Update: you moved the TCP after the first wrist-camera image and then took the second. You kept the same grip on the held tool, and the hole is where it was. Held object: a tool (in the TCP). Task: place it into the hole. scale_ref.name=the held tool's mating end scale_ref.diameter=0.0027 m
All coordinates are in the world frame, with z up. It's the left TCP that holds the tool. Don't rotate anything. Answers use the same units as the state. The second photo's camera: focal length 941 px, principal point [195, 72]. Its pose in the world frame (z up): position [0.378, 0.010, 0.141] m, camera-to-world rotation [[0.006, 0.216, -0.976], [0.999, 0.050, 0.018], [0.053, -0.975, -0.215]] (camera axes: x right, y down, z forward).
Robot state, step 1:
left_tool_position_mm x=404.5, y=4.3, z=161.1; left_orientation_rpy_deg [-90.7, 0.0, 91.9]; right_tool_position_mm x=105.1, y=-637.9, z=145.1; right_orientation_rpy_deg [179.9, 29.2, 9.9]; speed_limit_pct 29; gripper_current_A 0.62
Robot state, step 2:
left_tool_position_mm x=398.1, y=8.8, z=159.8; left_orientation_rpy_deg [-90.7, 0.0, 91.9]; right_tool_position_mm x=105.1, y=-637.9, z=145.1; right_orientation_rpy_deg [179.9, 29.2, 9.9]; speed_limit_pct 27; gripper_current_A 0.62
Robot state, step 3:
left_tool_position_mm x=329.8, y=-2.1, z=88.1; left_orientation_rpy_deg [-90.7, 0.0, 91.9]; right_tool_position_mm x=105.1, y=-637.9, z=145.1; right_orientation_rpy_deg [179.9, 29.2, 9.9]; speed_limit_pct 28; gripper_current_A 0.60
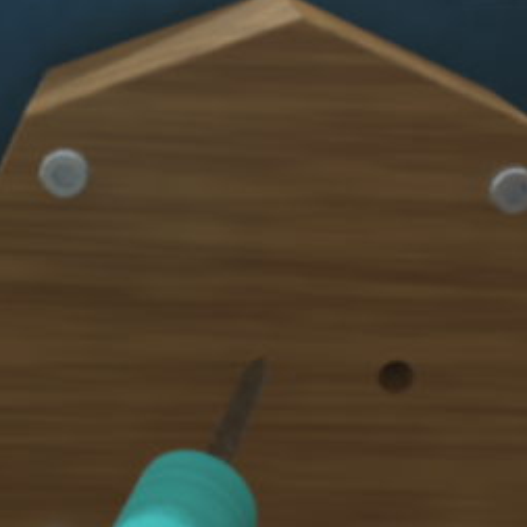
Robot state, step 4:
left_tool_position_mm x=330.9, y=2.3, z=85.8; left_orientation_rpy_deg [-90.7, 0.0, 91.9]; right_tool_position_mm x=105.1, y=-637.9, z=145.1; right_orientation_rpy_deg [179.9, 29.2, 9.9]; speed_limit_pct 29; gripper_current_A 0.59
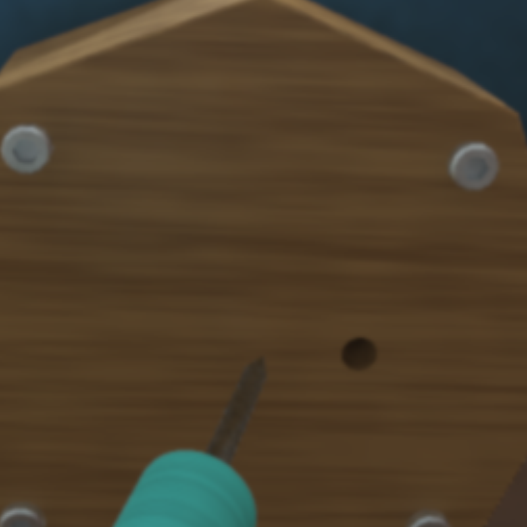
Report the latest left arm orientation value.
[-90.7, 0.0, 91.9]

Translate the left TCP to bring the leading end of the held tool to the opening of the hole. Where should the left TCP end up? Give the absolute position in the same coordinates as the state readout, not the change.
x=329.1, y=14.1, z=85.8
